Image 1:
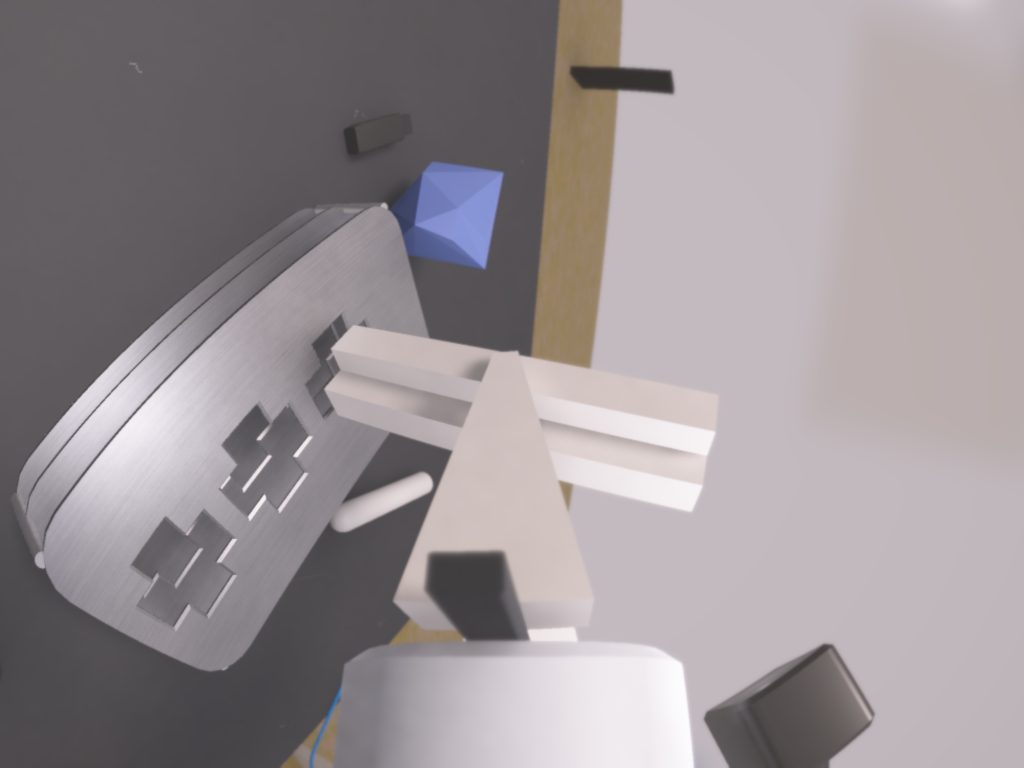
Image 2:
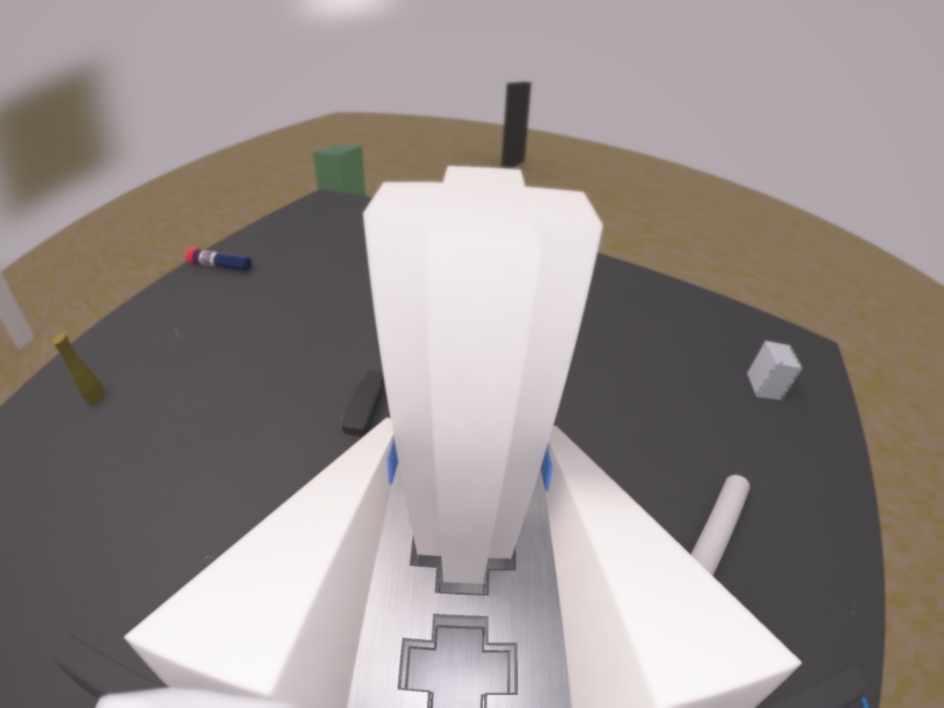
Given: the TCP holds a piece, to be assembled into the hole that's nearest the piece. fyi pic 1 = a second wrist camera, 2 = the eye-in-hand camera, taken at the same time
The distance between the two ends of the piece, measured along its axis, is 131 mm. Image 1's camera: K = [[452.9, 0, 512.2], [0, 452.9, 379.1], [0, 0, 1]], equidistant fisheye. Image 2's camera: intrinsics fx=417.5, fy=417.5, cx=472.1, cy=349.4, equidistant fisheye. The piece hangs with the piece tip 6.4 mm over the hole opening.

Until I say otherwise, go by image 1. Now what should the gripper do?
It's lined up and straight, so slide it straight in.
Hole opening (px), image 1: (345, 367)
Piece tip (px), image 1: (357, 371)
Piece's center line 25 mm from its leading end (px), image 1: (407, 383)
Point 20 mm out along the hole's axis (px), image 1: (383, 377)
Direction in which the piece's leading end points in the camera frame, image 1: [-0.92, -0.19, 0.33]
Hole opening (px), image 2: (463, 545)
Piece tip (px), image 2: (464, 540)
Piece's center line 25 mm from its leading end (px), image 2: (466, 512)
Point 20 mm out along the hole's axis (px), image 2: (465, 526)
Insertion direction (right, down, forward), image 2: [-0.04, 0.75, 0.66]
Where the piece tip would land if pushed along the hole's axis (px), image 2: (464, 546)
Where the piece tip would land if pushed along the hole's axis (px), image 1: (345, 368)
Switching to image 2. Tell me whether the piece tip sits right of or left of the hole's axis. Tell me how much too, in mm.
0 mm
